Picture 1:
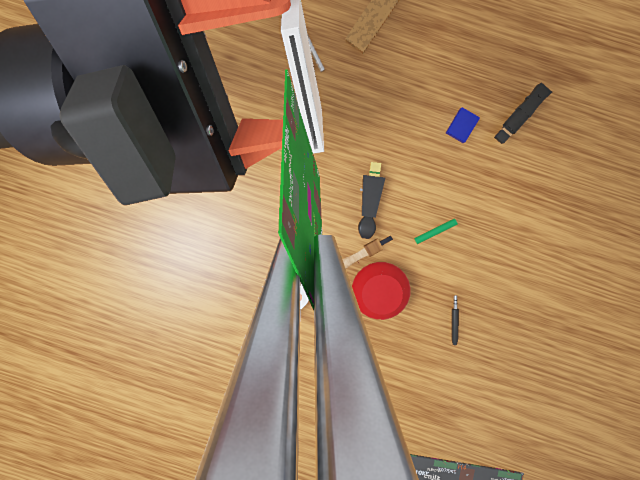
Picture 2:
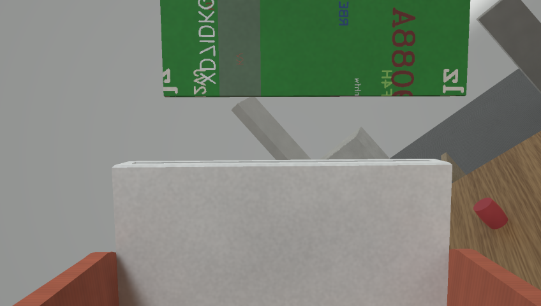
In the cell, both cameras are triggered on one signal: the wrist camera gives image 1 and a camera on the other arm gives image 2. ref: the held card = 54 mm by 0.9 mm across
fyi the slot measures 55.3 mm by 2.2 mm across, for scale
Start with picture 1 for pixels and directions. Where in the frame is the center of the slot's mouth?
(305, 98)
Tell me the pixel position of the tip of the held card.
(304, 127)
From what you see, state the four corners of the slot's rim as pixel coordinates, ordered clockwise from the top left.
(288, 36), (294, 35), (318, 148), (314, 149)
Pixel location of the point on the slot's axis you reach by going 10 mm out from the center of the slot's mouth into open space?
(305, 110)
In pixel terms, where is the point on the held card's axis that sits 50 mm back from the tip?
(305, 208)
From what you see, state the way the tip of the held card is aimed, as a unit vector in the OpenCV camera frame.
[-0.03, -0.75, 0.66]
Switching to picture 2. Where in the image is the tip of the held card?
(318, 96)
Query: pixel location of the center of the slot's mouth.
(281, 161)
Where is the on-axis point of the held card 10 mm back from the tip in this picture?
(318, 39)
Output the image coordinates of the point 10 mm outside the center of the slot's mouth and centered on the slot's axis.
(281, 107)
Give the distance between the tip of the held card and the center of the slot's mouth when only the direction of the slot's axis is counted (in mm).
11.8 mm
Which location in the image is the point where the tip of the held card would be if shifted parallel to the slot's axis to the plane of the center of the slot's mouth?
(318, 162)
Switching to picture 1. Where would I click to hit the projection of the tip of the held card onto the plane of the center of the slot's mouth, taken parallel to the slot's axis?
(304, 112)
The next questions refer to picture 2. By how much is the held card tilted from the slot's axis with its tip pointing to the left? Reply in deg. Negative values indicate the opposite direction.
0
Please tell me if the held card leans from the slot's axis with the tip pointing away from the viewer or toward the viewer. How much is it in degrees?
0°
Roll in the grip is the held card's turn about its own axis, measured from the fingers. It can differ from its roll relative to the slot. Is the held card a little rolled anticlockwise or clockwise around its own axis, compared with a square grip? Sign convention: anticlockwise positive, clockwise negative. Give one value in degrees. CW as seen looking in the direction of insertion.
15
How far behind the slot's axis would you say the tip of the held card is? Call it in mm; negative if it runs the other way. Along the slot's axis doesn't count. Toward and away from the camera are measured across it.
-1.4
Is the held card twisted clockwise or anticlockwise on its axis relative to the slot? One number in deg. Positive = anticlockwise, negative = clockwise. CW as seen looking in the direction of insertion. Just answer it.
3
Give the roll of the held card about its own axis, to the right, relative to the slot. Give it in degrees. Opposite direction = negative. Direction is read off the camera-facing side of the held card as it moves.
3
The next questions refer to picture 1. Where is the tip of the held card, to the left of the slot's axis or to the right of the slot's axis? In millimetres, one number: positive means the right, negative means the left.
-0.6
